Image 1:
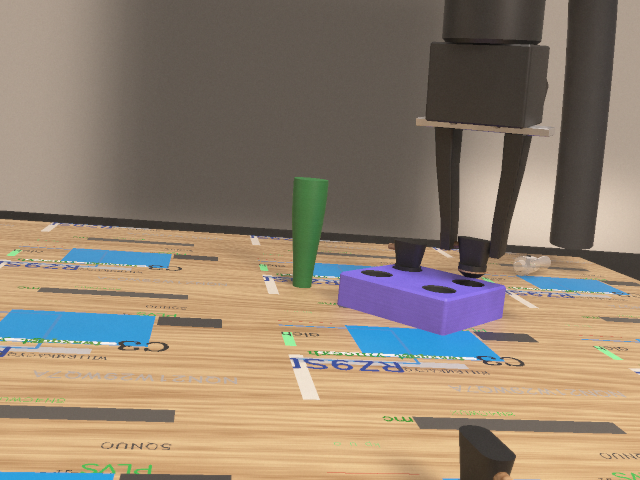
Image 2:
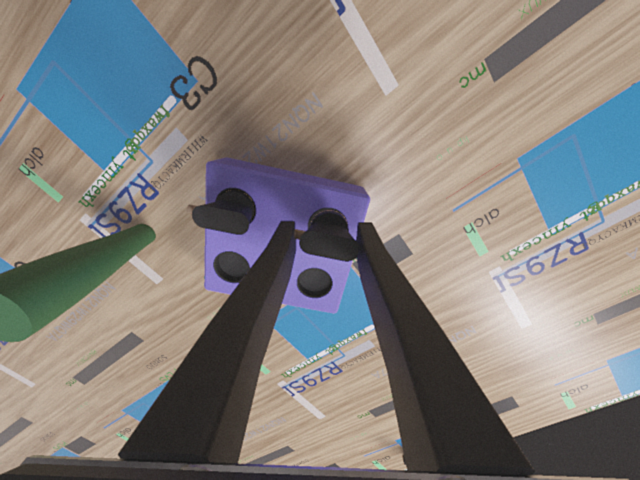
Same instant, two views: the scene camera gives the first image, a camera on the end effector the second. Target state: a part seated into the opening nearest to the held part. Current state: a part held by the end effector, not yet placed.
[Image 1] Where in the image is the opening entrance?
(468,283)

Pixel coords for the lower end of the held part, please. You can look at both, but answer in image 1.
(471,276)

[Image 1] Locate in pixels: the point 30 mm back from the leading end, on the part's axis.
(475,240)

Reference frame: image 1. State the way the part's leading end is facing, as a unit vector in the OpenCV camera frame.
[-0.09, 0.99, 0.15]

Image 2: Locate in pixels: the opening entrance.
(327,227)

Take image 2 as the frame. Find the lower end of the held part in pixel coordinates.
(329,225)

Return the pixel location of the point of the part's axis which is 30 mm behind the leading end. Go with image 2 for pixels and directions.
(329,246)

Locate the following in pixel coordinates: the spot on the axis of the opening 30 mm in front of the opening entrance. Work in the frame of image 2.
(327,247)

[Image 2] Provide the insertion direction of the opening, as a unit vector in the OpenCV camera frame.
[0.03, -0.40, 0.91]

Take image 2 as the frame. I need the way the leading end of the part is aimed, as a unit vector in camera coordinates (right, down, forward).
[0.03, -0.40, 0.91]

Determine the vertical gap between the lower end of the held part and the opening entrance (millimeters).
5.2 mm

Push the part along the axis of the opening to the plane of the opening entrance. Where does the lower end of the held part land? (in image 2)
(329,222)

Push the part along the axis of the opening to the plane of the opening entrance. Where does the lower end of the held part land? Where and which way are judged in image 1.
(470,282)

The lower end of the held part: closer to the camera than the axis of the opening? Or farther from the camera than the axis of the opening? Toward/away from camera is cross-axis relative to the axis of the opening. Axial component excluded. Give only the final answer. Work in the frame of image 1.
Farther

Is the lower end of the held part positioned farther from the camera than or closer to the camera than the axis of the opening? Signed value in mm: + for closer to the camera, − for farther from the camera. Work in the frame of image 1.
-2.7

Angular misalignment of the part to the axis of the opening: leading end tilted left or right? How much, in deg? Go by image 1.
0°
